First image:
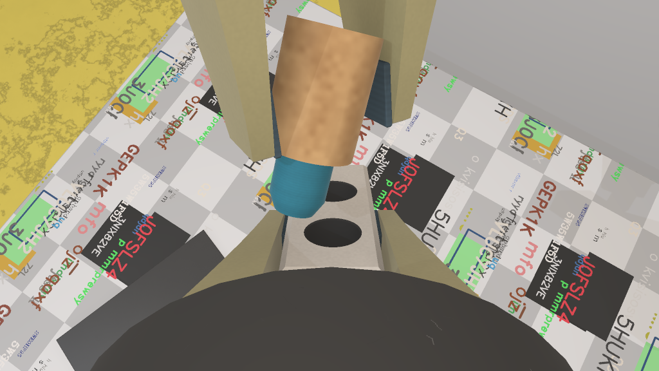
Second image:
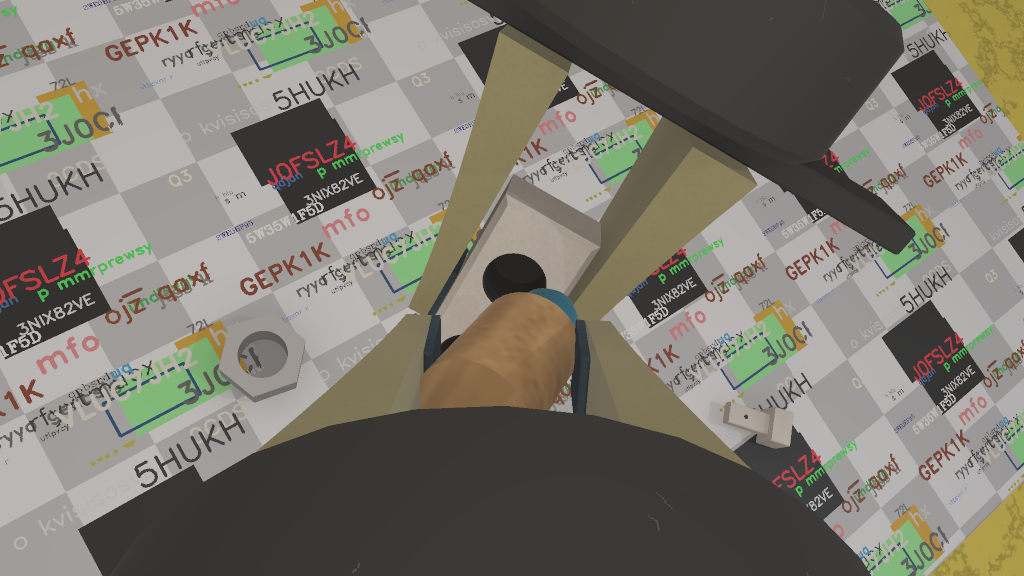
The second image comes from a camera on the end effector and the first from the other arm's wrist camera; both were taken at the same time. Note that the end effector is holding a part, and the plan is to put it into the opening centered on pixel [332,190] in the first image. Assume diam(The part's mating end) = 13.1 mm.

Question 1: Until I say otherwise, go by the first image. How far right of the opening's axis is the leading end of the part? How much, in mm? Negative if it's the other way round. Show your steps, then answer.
Leading end at (294, 209), opening at (332, 190)
Gap along the axis ≈ 7.2 mm
Pushed straight in, it lands at (295, 236)
Its miss has a component of 38.0 px left
Scale that way ≈ 3.8 px/mm
Offset = 38.0 / 3.8 = 10.0 mm
Final answer: -10.0
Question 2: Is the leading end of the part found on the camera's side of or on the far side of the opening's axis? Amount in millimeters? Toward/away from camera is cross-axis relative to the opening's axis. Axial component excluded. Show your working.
The first image: leading end at (294, 209), opening at (332, 190)
The second image: leading end at (553, 310), opening at (465, 361)
Let g be the gap along the axis, d the offset away from the first image's camera, and s the offset to the right in the first image
s ≈ -10.0 mm
In the first image it looks -4.4 mm out along the axis: 0.9 g + 0.43 d + 0.02 s = -4.4
In the second image it looks -15.8 mm out along the axis: 0.53 g + 0.83 d - 0.14 s = -15.8
Solving: g = 7.5 mm, d = -25.5 mm
Final answer: 25.5 mm to the camera's side
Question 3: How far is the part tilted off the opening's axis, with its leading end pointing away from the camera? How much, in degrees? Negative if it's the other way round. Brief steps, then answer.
If it were straight, the part would be seen about 63° from end-on
It's seen about 69° from end-on
Its back end leans 69 - 63 = 6° away from the camera, so its leading end points towards the camera
Final answer: -6
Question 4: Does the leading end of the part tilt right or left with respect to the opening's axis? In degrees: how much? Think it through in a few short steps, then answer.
Leading end at (294, 209)
30 mm back along its center line: (323, 82)
If it were straight, that would be at (289, 81)
The difference has a component of 33.3 px right
At about 4.73 px/mm, that's 33.3 / 4.73 = 7.0 mm
Its back end leans asin(7.0 / 30) = 13° that way, so its leading end points left
Final answer: 13° left
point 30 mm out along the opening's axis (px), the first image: (332, 86)
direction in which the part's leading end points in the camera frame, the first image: [-0.23, 0.93, 0.30]
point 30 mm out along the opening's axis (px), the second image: (439, 439)
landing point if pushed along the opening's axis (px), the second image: (555, 295)
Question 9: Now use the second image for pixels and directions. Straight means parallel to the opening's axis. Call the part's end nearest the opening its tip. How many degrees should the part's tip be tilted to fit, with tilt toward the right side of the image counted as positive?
-15°
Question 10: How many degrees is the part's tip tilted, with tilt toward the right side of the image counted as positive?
15°
